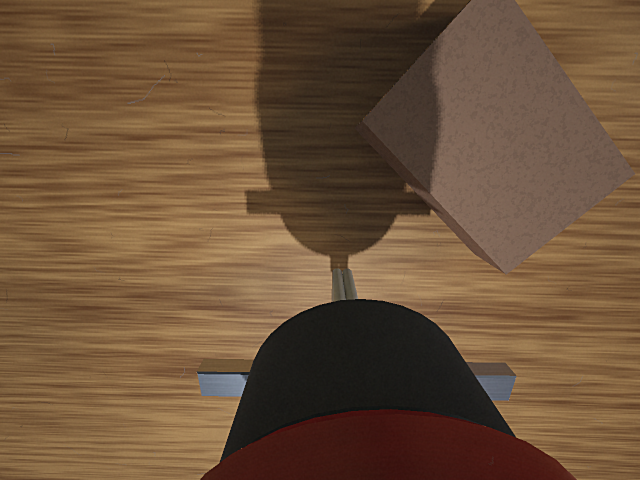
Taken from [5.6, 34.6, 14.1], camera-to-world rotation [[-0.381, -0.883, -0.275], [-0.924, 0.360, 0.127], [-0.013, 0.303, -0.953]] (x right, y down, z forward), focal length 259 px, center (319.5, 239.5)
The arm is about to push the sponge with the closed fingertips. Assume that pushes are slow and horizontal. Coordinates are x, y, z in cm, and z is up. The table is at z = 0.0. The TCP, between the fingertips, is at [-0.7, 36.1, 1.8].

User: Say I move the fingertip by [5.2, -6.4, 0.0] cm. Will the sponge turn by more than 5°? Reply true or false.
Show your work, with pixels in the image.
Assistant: The push goes from [341, 285] to [435, 136].
In the image, it goes mostly up.
The center of mass is at [482, 149]. Projected to the push's height, it's at [487, 148].
The push's line passes left of the center of mass.
Pushing up, left of the center of mass, turns it clockwise.
Answer: true

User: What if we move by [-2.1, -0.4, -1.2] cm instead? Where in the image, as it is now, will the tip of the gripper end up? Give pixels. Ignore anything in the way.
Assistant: [358, 302]

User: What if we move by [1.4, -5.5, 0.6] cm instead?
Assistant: [443, 226]

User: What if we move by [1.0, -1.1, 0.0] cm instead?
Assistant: [354, 262]
